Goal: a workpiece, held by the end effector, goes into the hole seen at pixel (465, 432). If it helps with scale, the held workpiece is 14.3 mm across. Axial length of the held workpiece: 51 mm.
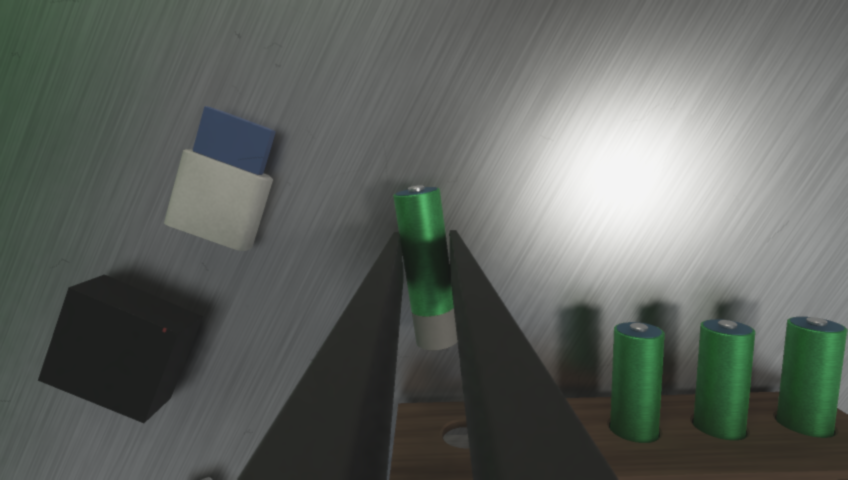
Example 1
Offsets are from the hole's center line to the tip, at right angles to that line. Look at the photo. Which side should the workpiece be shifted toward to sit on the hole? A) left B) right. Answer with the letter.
B

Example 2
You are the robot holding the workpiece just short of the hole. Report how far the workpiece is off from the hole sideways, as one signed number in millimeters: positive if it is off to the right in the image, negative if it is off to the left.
-8.1 mm

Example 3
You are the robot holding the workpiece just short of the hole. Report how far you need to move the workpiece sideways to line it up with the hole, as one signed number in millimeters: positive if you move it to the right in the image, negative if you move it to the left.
+8.1 mm

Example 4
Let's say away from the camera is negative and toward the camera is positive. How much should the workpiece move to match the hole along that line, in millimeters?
+6.8 mm

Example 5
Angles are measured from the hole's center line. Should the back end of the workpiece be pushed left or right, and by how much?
Right, 6°

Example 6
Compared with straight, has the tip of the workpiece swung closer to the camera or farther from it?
farther

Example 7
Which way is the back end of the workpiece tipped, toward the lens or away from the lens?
Toward the lens
